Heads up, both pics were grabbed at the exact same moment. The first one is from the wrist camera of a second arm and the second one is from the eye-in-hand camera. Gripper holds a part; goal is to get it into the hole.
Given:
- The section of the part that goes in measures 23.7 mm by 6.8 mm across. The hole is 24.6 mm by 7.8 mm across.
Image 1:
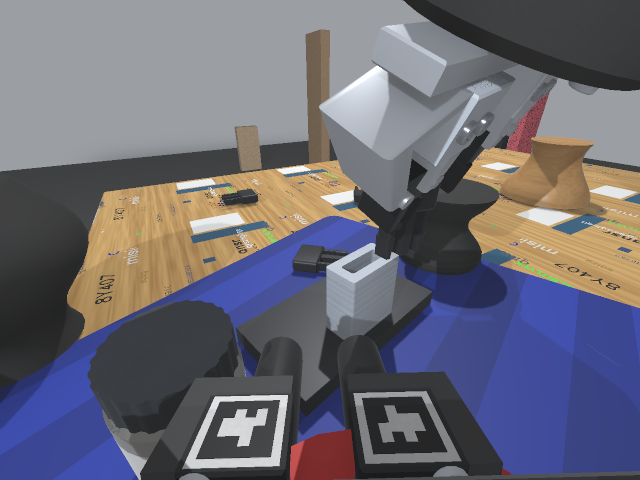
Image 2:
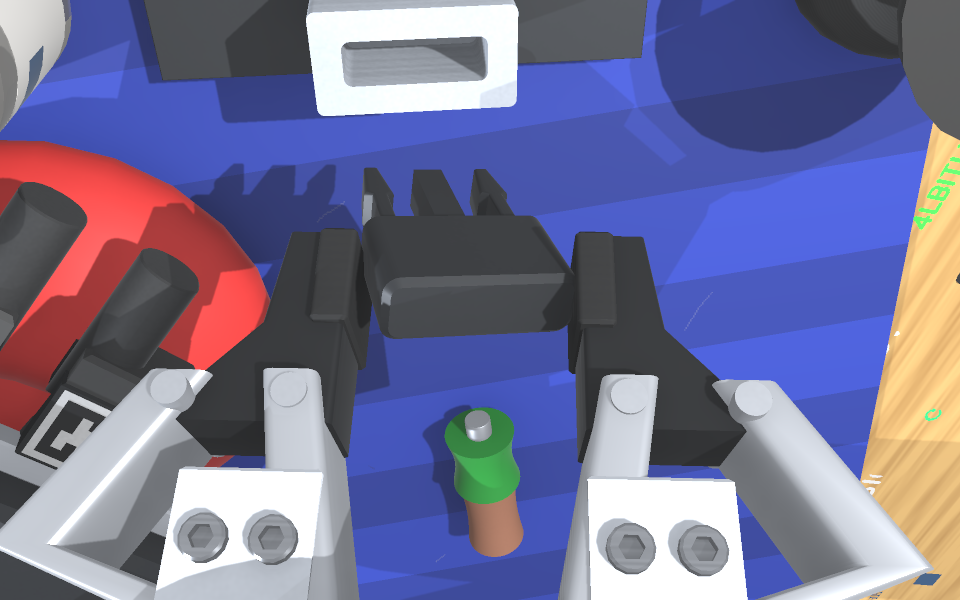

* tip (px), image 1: (397, 252)
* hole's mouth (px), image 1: (363, 260)
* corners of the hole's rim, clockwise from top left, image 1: (340, 267), (373, 249), (385, 254), (353, 274)
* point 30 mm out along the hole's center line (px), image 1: (368, 202)
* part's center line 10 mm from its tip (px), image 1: (402, 230)
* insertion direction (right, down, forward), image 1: [0.01, 0.88, 0.47]
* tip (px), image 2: (424, 186)
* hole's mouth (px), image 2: (415, 61)
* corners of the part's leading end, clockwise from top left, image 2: (363, 167), (487, 168), (482, 204), (361, 204)
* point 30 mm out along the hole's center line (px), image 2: (425, 139)
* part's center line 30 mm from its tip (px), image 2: (468, 279)
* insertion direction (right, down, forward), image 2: [-0.11, -0.59, 0.80]
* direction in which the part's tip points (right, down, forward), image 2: [-0.26, -0.55, 0.80]
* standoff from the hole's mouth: 11.9 mm
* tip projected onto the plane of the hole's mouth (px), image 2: (421, 155)
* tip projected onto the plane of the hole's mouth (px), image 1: (394, 275)

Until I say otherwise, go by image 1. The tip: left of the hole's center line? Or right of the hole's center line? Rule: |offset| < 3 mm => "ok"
right

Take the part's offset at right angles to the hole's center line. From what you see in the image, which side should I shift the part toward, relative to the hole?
The left

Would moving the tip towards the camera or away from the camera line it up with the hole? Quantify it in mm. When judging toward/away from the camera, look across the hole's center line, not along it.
away, 9.6 mm

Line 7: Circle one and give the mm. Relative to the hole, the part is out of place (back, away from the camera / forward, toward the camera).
Forward, toward the camera, 9.6 mm

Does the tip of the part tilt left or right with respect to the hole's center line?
left

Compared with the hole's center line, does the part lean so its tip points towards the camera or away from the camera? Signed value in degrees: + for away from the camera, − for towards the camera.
-8

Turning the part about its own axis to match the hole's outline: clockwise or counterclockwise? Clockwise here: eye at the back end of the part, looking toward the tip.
counterclockwise

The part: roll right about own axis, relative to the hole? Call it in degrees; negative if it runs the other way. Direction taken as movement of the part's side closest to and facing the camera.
-9

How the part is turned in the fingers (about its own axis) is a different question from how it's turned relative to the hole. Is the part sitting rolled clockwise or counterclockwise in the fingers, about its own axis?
clockwise

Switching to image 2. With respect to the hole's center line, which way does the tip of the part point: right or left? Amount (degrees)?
left, 9°

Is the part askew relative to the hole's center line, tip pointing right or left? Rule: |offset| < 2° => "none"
left
